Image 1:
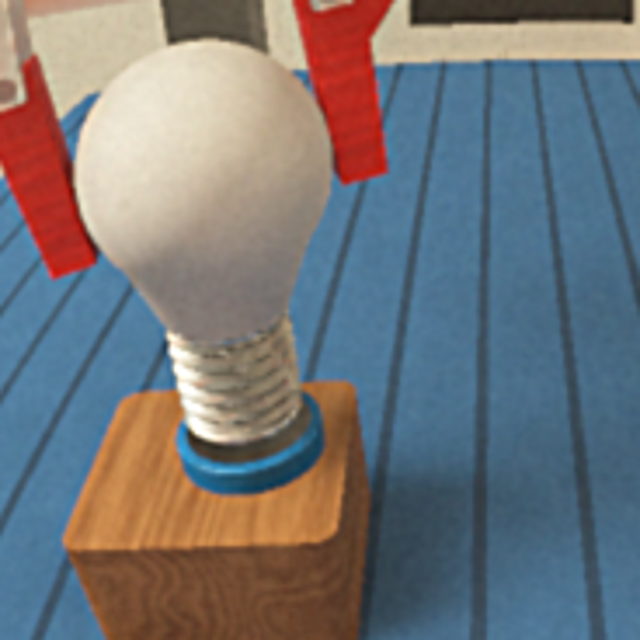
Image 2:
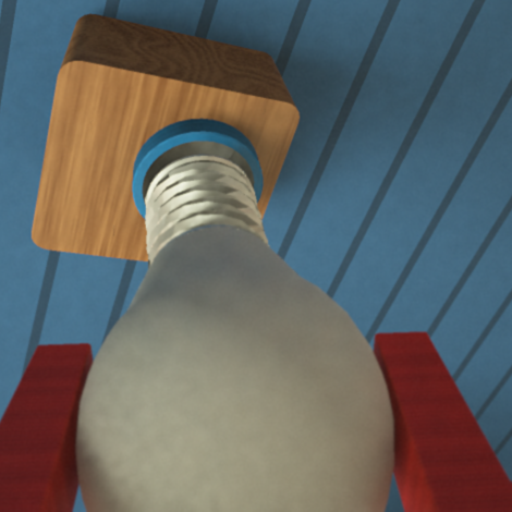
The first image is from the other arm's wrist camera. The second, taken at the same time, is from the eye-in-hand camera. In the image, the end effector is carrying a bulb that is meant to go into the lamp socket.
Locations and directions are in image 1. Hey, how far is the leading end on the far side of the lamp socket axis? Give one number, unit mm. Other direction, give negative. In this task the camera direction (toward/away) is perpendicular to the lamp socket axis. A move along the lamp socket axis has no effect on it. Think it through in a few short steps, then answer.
Image 1: leading end at [244, 408], lamp socket at [247, 423]
Image 2: leading end at [199, 195], lamp socket at [198, 188]
Let g be the gap along the axis, d the offset away from image 1's camera, and s the offset to the right in image 1
s ≈ -0.1 mm
In image 1 it looks 3.3 mm out along the axis: 0.82 g + 0.57 d = 3.3
In image 2 it looks 1.6 mm out along the axis: 0.59 g - 0.8 d + 0.04 s = 1.6
Solving: g = 3.6 mm, d = 0.6 mm
Answer: 0.6

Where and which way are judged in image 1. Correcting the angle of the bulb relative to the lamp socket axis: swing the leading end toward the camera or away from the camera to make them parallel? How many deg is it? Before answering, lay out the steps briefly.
If it were straight, the bulb would be seen about 56° from end-on
It's seen about 54° from end-on
Its tail end leans 56 - 54 = 2° toward the camera, so its leading end points away from the camera
Answer: toward, 2°

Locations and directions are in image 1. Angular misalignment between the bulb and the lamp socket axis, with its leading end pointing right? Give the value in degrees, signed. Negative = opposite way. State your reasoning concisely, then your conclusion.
Leading end at [244, 408]
50 mm back along its center line: [207, 195]
If it were straight, that would be at [200, 193]
The difference has a component of 6.5 px right
At about 5.34 px/mm, that's 6.5 / 5.34 = 1.2 mm
Its tail end leans asin(1.2 / 50) = 1° that way, so its leading end points left
Answer: -1
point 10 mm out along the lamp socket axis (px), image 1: [239, 385]
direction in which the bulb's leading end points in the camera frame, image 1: [-0.01, 0.74, 0.68]
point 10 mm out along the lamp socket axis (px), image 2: [202, 214]
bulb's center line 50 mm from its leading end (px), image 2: [230, 387]
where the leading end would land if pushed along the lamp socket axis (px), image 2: [198, 186]
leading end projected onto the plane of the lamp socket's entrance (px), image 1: [247, 422]

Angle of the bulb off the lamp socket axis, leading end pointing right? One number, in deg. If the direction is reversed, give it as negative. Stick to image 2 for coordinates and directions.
-1

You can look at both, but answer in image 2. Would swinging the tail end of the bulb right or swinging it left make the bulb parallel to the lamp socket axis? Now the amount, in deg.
left, 1°
